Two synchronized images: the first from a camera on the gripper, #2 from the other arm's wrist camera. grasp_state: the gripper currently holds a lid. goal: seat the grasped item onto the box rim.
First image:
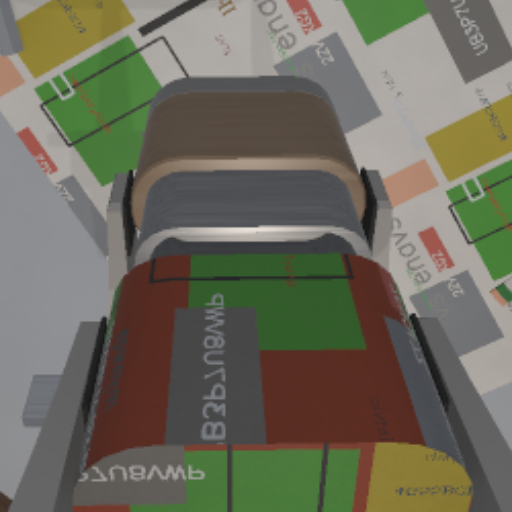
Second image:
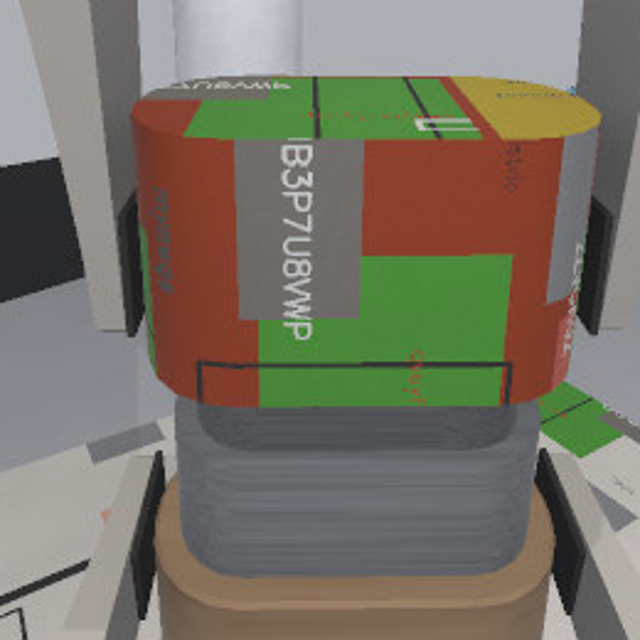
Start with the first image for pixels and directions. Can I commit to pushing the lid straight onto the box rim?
Yes. It's lined up and straight, so slide it straight on.

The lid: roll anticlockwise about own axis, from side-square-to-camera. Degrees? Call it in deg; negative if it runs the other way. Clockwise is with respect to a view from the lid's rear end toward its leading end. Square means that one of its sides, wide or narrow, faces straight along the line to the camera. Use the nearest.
-4.3

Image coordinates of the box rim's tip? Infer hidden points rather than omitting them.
(253, 268)

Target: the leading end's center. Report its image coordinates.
(256, 307)

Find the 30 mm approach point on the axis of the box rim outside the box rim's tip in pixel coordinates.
(264, 413)

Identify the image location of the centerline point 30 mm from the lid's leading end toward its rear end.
(270, 482)

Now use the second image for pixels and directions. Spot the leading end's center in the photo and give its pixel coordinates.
(358, 336)

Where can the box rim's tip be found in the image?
(356, 397)

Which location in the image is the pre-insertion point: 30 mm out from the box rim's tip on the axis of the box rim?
(361, 199)

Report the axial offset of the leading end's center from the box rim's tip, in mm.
10 mm

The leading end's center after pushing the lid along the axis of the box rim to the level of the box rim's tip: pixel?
(356, 397)

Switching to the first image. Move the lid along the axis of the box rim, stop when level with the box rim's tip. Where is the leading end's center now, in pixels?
(253, 268)
